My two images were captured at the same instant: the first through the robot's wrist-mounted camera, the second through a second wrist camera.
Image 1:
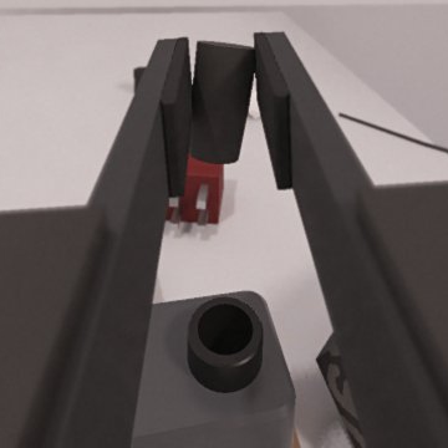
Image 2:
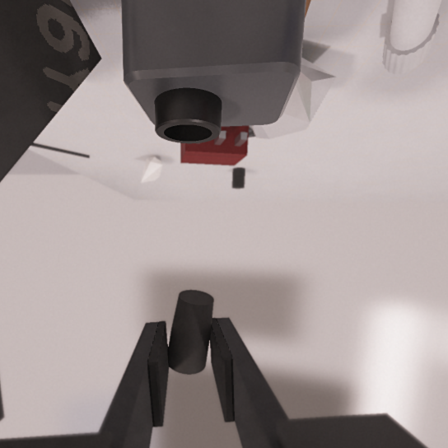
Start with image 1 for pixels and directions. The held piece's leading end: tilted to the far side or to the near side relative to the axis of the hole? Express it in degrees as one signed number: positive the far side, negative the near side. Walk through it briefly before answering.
If it were straight, the held piece would be seen about 59° from end-on
It's seen about 72° from end-on
Its back end leans 72 - 59 = 13° to the far side, so its leading end points to the near side
Answer: -13

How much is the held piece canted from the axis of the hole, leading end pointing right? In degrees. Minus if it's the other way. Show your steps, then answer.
Leading end at (213, 155)
20 mm back along its center line: (225, 63)
If it were straight, that would be at (214, 67)
The difference has a component of 10.2 px right
At about 4.71 px/mm, that's 10.2 / 4.71 = 2.2 mm
Its back end leans asin(2.2 / 20) = 6° that way, so its leading end points left
Answer: -6

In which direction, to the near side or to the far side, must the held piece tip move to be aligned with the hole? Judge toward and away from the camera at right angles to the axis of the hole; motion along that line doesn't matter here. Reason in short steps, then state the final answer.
Image 1: leading end at (213, 155), hole at (225, 327)
Image 2: leading end at (196, 296), hole at (187, 133)
Let g be the gap along the axis, d the offset away from image 1's camera, and s the offset to the right in image 1
s ≈ -3.2 mm
In image 1 it looks 29.8 mm out along the axis: 0.67 g + 0.74 d + 0.01 s = 29.8
In image 2 it looks 43.3 mm out along the axis: 0.95 g + 0.3 d - 0.01 s = 43.3
Solving: g = 46.0 mm, d = -1.3 mm
Answer: Far side
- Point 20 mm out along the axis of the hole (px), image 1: (226, 255)
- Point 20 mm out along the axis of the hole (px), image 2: (186, 209)
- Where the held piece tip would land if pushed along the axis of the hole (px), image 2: (199, 132)
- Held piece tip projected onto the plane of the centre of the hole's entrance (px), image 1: (211, 332)

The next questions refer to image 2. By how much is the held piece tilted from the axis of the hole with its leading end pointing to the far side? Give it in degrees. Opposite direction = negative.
-13

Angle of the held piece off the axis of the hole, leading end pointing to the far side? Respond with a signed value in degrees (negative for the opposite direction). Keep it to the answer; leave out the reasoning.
-13

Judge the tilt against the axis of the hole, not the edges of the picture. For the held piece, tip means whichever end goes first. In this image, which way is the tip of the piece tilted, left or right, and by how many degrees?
Right, 7 degrees

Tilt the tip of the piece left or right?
Left
